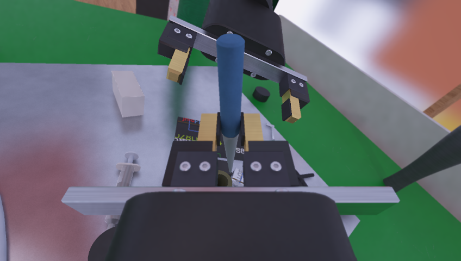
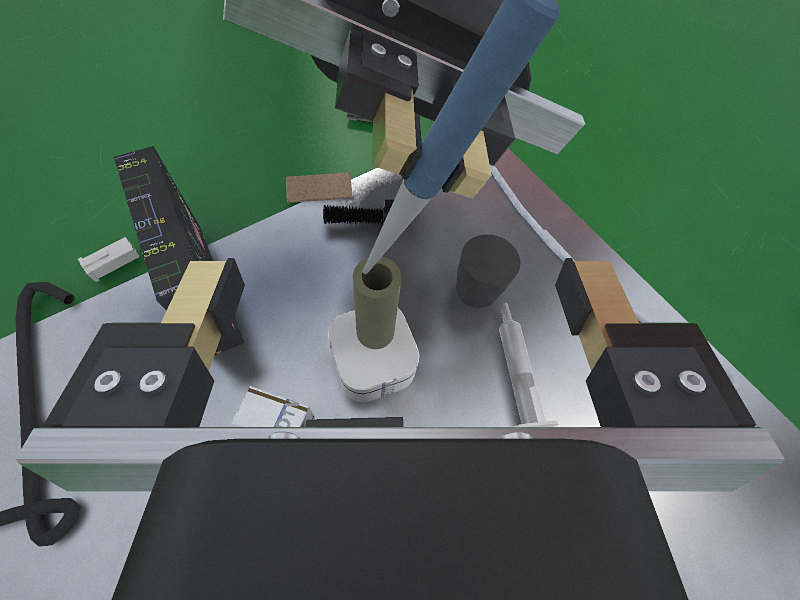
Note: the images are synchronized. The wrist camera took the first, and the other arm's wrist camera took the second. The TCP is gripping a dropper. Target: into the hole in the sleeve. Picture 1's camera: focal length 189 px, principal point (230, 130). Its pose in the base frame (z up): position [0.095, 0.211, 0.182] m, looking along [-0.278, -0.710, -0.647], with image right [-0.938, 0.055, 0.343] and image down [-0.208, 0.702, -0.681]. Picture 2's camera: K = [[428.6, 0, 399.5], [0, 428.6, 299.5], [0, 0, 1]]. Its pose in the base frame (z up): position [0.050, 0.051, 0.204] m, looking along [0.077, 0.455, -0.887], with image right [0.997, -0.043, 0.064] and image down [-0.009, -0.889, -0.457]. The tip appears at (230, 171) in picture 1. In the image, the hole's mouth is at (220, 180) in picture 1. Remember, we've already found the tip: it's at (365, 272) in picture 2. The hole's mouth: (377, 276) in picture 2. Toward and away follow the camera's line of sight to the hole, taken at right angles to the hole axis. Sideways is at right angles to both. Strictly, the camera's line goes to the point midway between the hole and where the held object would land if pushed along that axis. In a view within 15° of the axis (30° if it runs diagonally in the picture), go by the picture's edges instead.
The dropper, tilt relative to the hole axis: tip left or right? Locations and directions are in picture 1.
Right

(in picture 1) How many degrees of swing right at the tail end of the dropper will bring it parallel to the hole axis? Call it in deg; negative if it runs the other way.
+16

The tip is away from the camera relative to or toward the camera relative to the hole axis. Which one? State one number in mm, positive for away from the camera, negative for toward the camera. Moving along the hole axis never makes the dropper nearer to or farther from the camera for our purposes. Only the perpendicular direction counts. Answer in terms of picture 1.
+5.3

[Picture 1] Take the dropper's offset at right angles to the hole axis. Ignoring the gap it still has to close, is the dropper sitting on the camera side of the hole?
No

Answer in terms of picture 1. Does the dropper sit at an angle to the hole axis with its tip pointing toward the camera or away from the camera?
Away

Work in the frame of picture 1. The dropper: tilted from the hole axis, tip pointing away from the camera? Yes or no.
Yes
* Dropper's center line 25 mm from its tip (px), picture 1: (230, 152)
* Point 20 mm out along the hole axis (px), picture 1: (229, 166)
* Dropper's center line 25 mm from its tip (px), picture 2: (391, 229)
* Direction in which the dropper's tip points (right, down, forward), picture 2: [-0.40, 0.49, 0.78]
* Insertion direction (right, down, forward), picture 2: [-0.06, 0.46, 0.89]
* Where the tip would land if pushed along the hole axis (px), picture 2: (365, 284)
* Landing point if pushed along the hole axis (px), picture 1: (226, 177)

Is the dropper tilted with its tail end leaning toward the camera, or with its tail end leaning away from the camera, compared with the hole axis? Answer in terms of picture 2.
Away

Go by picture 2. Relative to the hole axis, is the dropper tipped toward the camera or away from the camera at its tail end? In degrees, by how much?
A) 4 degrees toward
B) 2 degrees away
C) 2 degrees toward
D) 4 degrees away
D

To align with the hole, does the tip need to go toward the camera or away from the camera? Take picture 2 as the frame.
Away

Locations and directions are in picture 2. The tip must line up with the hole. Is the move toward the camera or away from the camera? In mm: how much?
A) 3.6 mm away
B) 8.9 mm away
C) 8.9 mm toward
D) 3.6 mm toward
A
